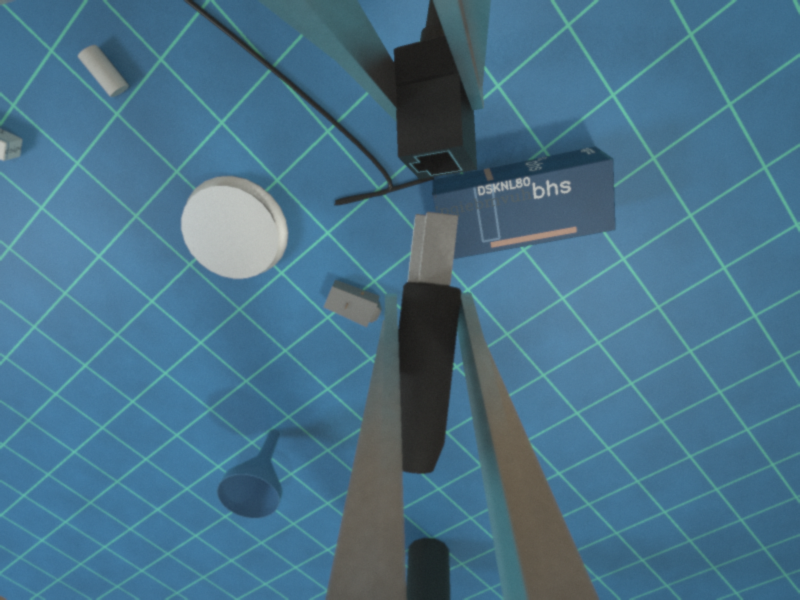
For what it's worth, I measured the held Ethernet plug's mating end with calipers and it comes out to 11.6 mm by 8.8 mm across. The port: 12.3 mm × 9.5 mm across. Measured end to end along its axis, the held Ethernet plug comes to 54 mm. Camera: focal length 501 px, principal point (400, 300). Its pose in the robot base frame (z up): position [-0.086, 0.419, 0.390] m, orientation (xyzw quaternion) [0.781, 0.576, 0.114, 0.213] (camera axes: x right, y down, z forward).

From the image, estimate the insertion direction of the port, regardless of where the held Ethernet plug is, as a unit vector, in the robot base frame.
[-0.81, 0.19, -0.55]
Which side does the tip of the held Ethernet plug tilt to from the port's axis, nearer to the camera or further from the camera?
Nearer
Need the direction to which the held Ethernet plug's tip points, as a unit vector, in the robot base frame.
[-0.79, 0.35, -0.50]
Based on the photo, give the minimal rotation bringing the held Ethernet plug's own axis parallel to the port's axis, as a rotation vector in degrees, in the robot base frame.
[-6, -2, 8]
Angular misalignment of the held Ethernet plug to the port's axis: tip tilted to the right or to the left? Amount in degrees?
Right, 9.1°
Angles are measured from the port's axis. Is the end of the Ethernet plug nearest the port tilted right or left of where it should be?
right
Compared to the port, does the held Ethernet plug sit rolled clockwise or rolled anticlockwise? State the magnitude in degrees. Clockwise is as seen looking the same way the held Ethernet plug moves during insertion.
Clockwise, 21.1°
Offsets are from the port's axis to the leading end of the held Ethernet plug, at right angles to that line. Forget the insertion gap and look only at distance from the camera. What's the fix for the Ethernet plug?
Move it away from the camera.
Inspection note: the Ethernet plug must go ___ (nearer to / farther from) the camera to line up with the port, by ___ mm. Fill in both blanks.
Farther from, 2.0 mm
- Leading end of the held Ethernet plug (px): (440, 218)
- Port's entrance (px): (439, 163)
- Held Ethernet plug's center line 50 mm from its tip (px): (414, 445)
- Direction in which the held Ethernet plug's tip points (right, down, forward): [0.12, -0.99, 0.04]
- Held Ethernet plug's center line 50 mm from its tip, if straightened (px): (451, 450)
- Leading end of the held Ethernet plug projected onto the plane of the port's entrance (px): (437, 160)
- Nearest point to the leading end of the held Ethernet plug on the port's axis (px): (441, 221)
